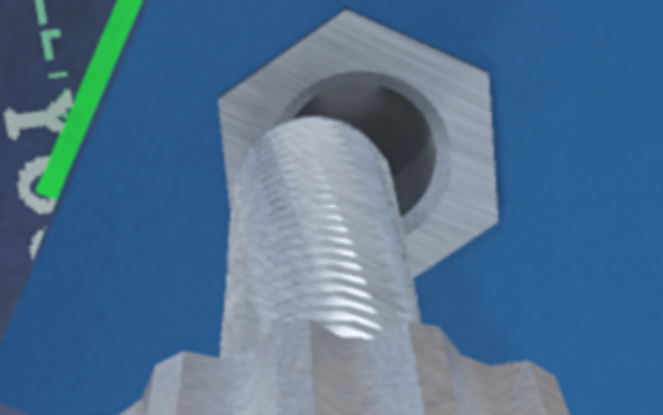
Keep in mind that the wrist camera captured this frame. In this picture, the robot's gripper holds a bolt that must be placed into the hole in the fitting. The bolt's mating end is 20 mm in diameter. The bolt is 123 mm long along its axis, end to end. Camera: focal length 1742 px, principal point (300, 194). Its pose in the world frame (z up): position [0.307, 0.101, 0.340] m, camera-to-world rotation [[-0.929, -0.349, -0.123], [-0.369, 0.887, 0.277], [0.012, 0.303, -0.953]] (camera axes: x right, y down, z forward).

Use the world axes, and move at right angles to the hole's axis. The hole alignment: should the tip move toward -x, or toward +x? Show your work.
Move to the right ≈ 6.3 mm, along [-0.88, -0.47, 0.00]
Move further from the camera ≈ 1.4 mm, along [-0.47, 0.88, 0.00]
x: 6.3 × -0.88 + 1.4 × -0.47 = -6.2 mm
So: -x

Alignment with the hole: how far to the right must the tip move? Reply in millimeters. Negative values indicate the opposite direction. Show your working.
Tip at (313, 189), hole at (359, 161)
Gap along the axis ≈ 14.7 mm
Pushed straight in, it lands at (311, 156)
Its miss has a component of 47.6 px to the left
Scale that way ≈ 7.54 px/mm
Offset = 47.6 / 7.54 = 6.3 mm
So: 6.3

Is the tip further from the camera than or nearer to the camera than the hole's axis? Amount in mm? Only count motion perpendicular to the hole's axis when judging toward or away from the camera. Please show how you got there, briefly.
Tip at (313, 189), hole at (359, 161)
Gap along the axis ≈ 14.7 mm
Pushed straight in, it lands at (311, 156)
Its miss has a component of 10.3 px nearer to the camera
Scale that way ≈ 7.23 px/mm
Offset = 10.3 / 7.23 = 1.4 mm
So: nearer, 1.4 mm

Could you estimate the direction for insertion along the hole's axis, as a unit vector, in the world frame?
[0.00, 0.00, -1.00]

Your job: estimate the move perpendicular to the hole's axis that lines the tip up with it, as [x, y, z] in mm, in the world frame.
[-6.2, -1.7, 0.0]

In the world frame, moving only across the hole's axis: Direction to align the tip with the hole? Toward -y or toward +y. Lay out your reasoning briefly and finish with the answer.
Move to the right ≈ 6.3 mm, along [-0.88, -0.47, 0.00]
Move further from the camera ≈ 1.4 mm, along [-0.47, 0.88, 0.00]
y: 6.3 × -0.47 + 1.4 × 0.88 = -1.7 mm
So: -y
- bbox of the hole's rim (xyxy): [282, 86, 437, 234]
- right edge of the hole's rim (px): (437, 152)
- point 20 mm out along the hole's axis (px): (367, 208)
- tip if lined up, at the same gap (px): (364, 195)
